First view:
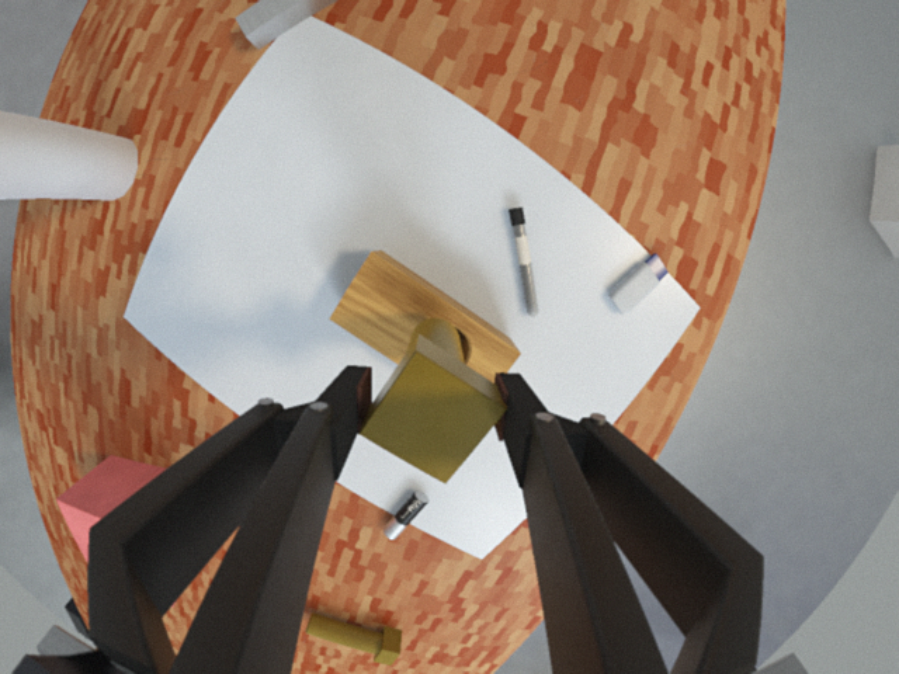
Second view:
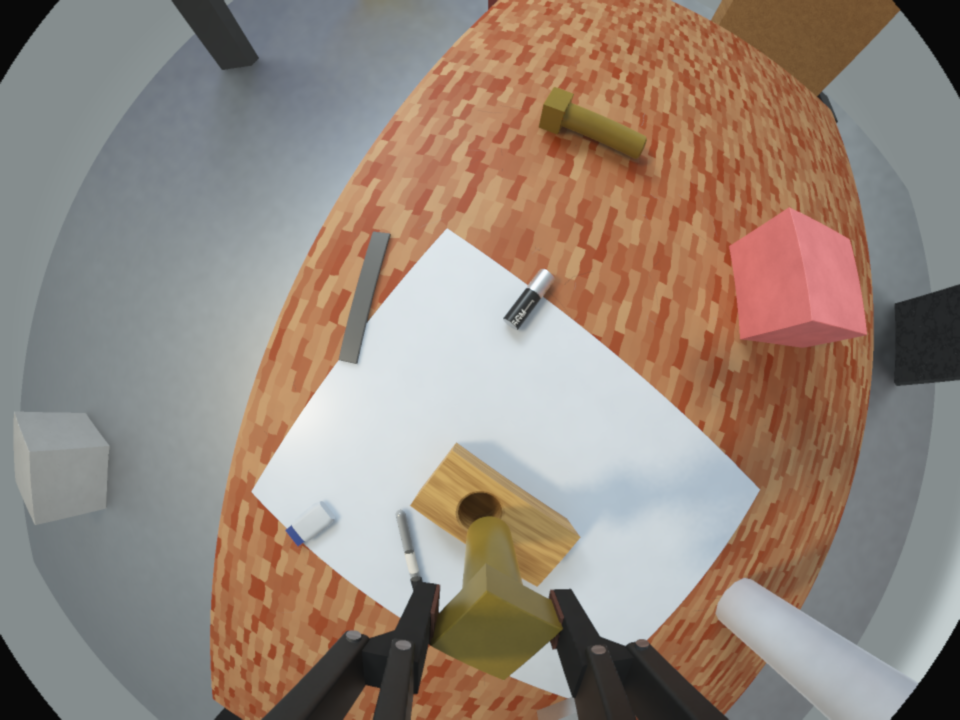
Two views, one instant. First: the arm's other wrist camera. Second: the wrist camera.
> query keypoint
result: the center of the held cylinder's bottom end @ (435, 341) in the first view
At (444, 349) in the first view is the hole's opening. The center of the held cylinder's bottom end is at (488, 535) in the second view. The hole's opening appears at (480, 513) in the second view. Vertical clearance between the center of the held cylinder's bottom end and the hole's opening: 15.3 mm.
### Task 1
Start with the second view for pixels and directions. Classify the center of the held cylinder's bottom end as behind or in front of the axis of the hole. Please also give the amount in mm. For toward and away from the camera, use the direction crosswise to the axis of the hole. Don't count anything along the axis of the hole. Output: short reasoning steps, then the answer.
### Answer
The second view: tip at (488, 535), hole at (480, 513)
The first view: tip at (435, 341), hole at (444, 349)
Let g be the gap along the axis, d the offset away from the second view's camera, and s the offset to the right in the second view
s ≈ 4.9 mm
In the second view it looks 13.9 mm out along the axis: 0.34 g + 0.94 d - 0.03 s = 13.9
In the first view it looks -4.8 mm out along the axis: 0.27 g - 0.96 d + 0.03 s = -4.8
Solving: g = 15.2 mm, d = 9.4 mm
=> Behind, 9.4 mm
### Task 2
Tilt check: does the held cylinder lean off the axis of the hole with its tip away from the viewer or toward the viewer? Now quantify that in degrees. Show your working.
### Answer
Tip at (488, 535)
50 mm back along its center line: (491, 574)
If it were straight, that would be at (491, 574)
The difference has a component of 0.0 px toward the viewer
At about 1.69 px/mm, that's 0.0 / 1.69 = 0.0 mm
Its tail end leans asin(0.0 / 50) = 0° that way
=> 0°
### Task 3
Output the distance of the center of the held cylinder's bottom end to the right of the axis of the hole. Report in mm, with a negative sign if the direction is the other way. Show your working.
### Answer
Tip at (488, 535), hole at (480, 513)
Gap along the axis ≈ 15.3 mm
Pushed straight in, it lands at (488, 526)
Its miss has a component of 7.5 px to the right
Scale that way ≈ 1.53 px/mm
Offset = 7.5 / 1.53 = 4.9 mm
=> 4.9
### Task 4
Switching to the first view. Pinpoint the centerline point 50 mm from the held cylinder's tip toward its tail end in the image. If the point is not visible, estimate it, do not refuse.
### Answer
(433, 370)
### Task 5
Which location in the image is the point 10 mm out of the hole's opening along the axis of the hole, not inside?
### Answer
(445, 354)
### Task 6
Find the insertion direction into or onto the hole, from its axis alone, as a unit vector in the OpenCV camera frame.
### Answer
[-0.02, -0.24, 0.97]
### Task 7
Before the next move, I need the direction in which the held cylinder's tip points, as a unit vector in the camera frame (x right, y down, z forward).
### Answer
[-0.02, -0.24, 0.97]
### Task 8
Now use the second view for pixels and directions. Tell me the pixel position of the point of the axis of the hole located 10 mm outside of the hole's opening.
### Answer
(480, 518)
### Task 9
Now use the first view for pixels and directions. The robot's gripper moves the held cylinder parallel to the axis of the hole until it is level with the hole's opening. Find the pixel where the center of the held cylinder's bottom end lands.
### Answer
(435, 334)
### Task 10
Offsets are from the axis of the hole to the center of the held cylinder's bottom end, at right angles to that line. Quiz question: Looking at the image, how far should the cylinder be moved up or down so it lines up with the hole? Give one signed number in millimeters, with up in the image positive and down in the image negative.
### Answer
-9.0 mm
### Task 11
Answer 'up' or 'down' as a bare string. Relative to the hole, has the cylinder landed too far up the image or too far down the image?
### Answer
up
